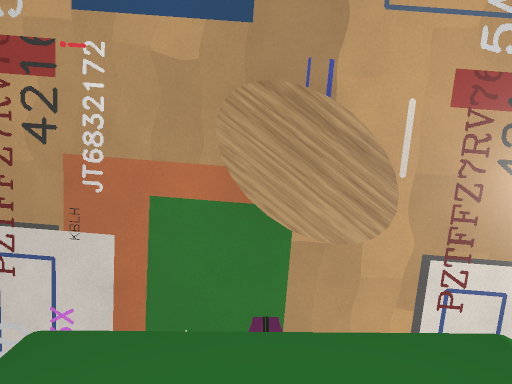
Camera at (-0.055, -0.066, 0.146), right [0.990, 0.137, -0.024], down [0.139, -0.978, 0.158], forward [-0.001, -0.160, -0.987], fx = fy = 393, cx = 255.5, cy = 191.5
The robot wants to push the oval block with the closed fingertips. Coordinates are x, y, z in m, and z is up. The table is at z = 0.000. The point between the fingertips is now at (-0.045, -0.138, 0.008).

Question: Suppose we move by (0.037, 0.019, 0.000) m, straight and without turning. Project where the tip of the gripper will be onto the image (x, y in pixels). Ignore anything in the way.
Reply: (373, 291)

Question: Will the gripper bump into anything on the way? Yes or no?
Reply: No
